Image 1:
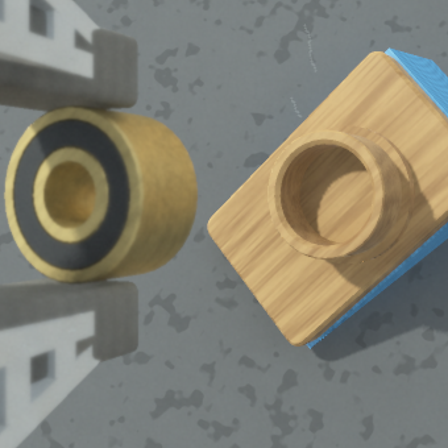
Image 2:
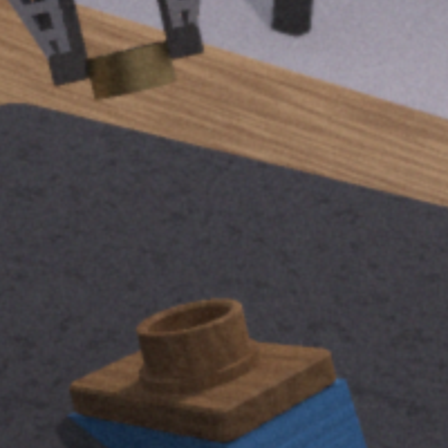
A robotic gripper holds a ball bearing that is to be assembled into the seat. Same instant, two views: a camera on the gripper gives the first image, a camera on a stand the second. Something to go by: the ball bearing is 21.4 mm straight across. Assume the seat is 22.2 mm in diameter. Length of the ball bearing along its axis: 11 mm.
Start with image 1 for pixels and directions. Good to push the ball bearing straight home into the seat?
Yes. It's lined up and straight, so slide it straight in.
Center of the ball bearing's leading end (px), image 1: (130, 194)
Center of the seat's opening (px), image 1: (323, 194)
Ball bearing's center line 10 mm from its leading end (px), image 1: (72, 194)
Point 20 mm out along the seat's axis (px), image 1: (278, 194)
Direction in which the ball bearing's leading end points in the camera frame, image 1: [0.36, -0.01, 0.93]
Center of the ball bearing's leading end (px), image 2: (135, 90)
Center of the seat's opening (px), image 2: (188, 316)
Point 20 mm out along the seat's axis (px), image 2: (171, 242)
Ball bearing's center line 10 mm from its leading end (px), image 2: (126, 51)
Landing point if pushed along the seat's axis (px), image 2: (188, 316)
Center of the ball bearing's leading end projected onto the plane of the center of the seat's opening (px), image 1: (323, 194)
